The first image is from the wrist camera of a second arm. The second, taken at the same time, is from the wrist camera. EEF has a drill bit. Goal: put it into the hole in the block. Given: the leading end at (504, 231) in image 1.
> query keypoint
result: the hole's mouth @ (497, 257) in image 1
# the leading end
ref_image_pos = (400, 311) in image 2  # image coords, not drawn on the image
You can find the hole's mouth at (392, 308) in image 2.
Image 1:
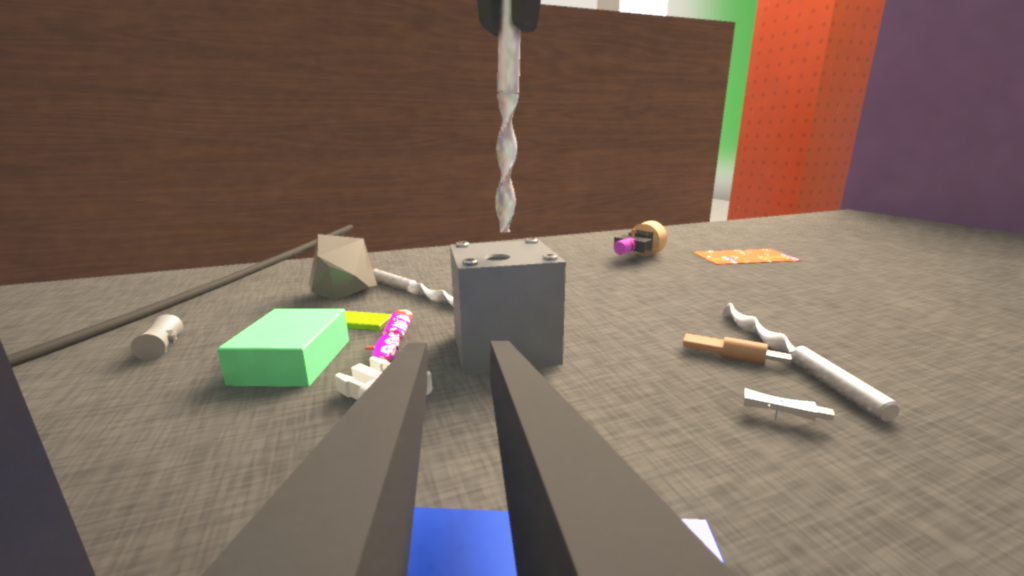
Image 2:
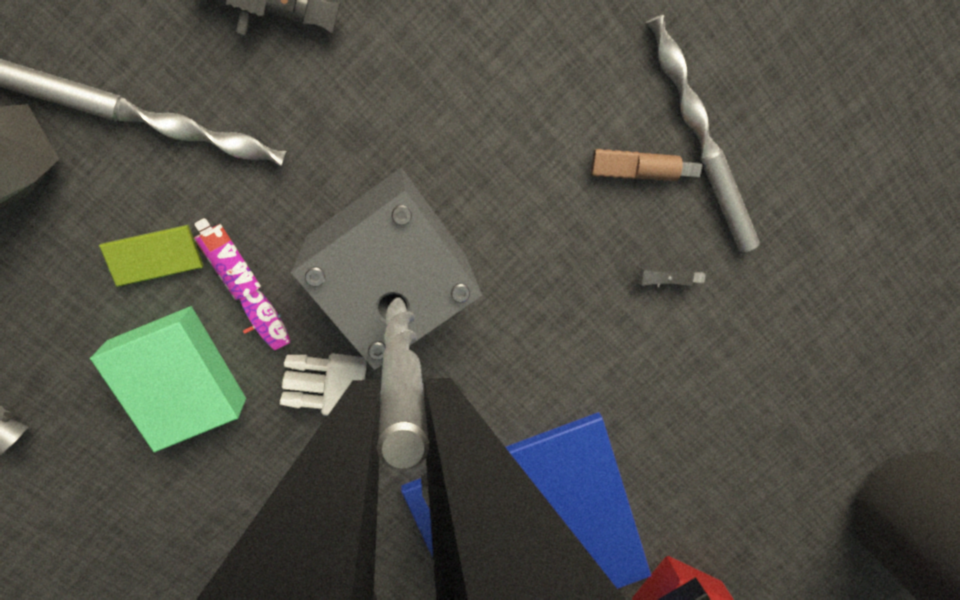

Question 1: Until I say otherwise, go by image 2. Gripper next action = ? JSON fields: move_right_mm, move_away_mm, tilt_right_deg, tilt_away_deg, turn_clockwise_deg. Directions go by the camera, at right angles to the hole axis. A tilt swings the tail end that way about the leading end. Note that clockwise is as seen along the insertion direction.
{"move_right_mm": -2.4, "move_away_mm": 3.1, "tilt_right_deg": 1, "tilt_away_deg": 8, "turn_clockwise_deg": 0}
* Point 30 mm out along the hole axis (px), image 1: (495, 188)
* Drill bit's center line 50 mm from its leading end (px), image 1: (507, 111)
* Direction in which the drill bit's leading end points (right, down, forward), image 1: [-0.03, 0.98, 0.19]
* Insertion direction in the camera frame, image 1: [0.01, 0.95, 0.32]
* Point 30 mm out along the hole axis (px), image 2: (394, 343)
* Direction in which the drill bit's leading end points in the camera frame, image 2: [-0.12, -0.21, 0.97]
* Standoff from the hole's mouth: 11.1 mm
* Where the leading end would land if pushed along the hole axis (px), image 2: (399, 299)
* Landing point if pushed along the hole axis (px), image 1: (504, 256)
